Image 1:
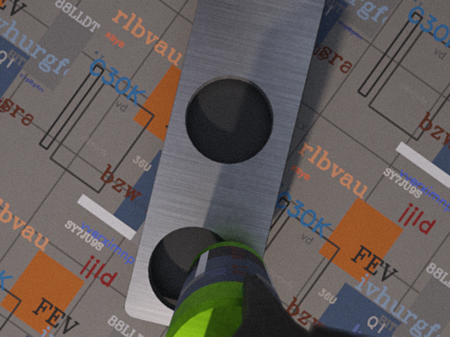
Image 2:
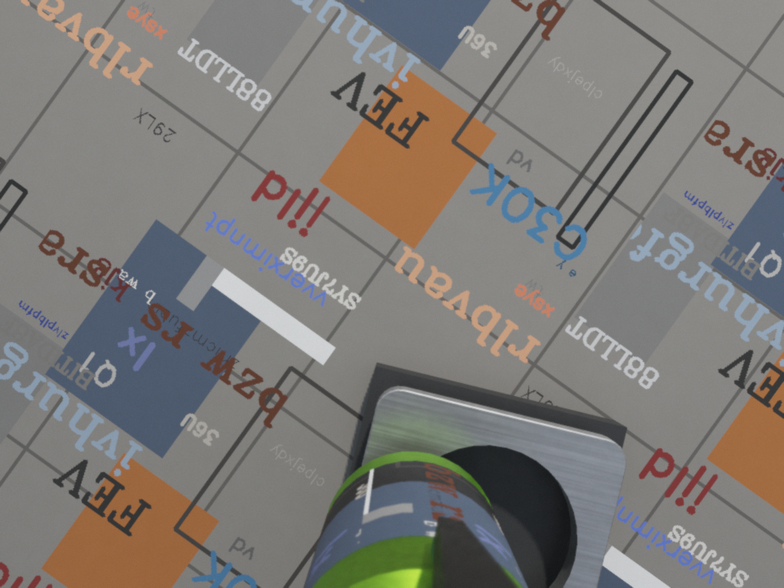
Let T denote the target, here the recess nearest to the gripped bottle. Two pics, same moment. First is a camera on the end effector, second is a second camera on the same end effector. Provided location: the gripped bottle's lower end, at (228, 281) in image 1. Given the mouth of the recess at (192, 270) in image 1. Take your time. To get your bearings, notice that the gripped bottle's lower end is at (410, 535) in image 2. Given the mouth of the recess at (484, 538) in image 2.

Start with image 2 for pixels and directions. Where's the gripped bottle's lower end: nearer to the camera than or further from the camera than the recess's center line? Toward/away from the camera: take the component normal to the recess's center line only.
nearer

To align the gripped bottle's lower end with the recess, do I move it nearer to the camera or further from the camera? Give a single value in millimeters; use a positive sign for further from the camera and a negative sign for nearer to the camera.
8.0
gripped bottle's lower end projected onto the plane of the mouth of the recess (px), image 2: (409, 525)
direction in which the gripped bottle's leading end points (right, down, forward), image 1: [0.00, 0.00, 1.00]
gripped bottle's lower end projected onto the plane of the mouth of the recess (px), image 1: (228, 276)

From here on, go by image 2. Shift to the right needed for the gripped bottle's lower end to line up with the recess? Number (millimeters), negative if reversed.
20.4

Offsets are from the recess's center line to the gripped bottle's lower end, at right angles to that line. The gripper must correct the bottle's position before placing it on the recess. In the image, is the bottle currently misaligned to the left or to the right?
To the left
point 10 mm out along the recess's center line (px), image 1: (190, 276)
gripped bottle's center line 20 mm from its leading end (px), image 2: (411, 564)
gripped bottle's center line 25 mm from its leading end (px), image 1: (228, 299)
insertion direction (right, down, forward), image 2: [0.00, 0.00, 1.00]

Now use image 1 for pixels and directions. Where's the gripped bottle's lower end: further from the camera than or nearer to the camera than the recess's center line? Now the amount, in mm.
0.5 mm further
